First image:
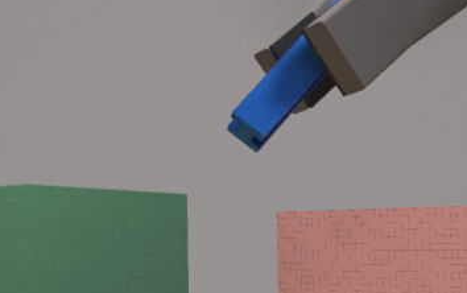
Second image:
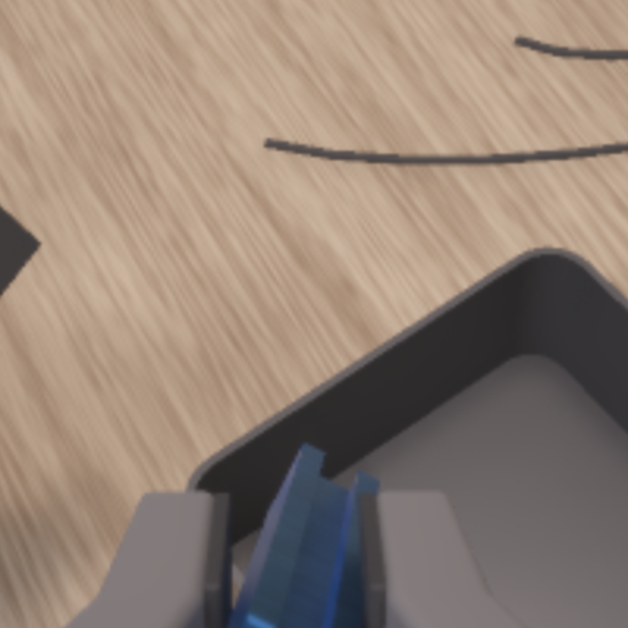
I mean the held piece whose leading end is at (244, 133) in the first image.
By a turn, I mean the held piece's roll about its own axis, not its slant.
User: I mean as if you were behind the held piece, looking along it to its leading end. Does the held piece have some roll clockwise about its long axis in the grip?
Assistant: yes
